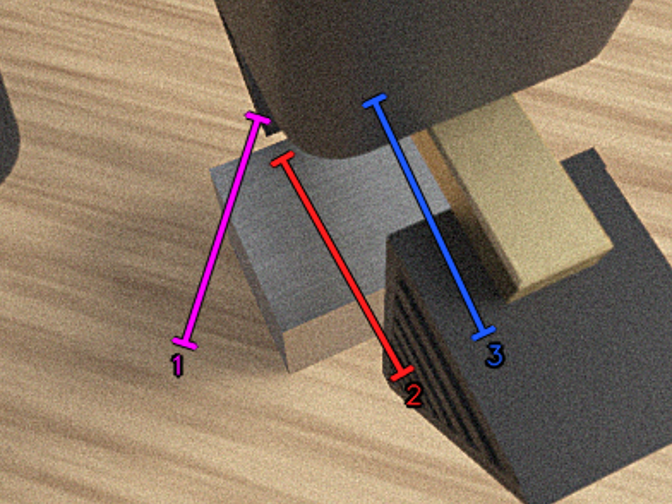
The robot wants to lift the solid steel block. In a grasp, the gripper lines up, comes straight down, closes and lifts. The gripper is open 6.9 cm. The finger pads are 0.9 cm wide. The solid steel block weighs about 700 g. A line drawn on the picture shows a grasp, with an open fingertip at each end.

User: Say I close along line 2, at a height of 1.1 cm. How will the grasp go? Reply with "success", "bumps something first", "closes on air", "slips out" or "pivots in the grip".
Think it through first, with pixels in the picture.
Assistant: Open fingertips: (282, 159) and (402, 373)
Way in: clear.
The fingers overlap it by 3.4 cm from their tips.
Width at the pads: 4.2 cm
Once gripped, the pads press on it head-on.
Weight: about 700 g
Center of mass: (337, 244), 0.1 cm horizontally from the middle of where it's gripped
The pads can hold that.
Answer: success
